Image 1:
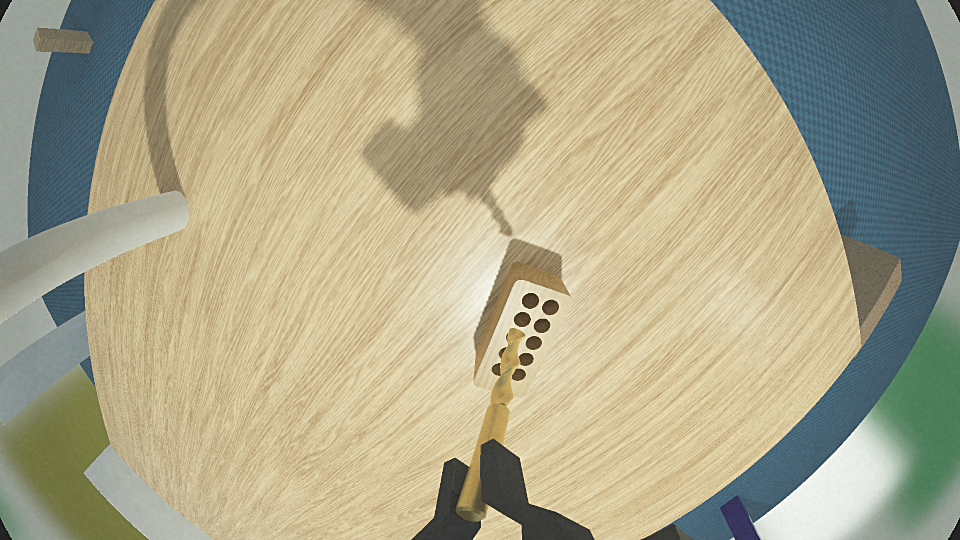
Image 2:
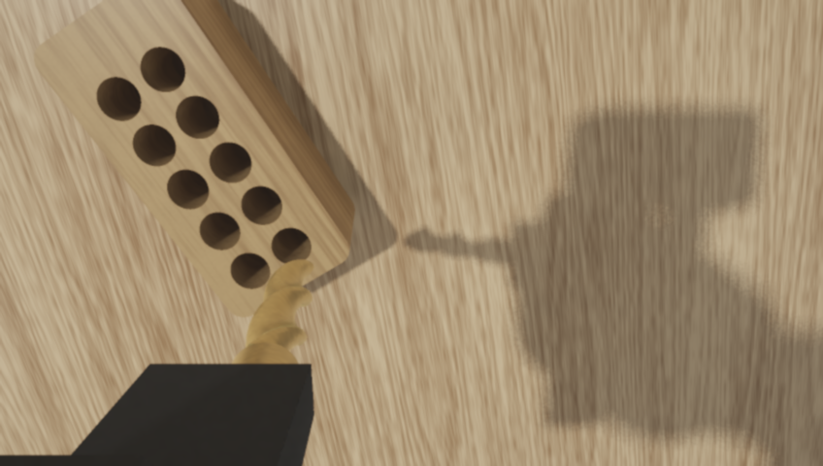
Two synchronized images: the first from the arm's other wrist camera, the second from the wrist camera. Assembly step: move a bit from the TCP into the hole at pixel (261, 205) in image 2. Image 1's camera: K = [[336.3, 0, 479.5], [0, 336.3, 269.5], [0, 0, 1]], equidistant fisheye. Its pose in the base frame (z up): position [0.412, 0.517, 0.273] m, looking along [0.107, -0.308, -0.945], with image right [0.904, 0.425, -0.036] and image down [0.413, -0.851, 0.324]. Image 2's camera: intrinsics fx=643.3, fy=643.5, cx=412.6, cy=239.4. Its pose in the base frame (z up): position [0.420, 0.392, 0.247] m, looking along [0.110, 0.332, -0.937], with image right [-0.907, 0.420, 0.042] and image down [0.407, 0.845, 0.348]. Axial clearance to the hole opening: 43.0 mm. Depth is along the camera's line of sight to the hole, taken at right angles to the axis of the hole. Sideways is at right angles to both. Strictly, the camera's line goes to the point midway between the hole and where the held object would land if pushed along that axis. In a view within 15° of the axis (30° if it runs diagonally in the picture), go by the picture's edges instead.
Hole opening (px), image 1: [522, 319]
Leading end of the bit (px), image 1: [517, 332]
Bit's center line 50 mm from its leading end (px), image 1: [503, 391]
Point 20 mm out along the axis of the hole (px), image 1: [524, 333]
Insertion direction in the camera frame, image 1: [0.04, -0.32, 0.95]
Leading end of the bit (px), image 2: [294, 274]
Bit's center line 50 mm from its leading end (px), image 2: [274, 345]
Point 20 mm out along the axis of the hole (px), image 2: [248, 228]
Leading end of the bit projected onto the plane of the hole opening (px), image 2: [313, 216]
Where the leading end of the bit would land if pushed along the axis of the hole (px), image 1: [513, 301]
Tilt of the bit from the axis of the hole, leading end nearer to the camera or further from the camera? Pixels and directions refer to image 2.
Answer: Further
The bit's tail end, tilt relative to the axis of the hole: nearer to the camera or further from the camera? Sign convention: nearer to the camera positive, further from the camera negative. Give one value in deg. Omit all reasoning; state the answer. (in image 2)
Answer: +11
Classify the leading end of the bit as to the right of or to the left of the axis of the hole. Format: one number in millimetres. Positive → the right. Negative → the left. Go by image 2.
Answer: +15.1
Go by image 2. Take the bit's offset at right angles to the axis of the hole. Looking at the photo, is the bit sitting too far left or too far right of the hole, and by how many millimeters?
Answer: Too far right, 15.1 mm
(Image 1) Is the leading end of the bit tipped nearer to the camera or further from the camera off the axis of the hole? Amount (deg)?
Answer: Nearer, 1°
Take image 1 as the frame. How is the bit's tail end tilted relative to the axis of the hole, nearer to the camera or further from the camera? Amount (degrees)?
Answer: Further, 1°
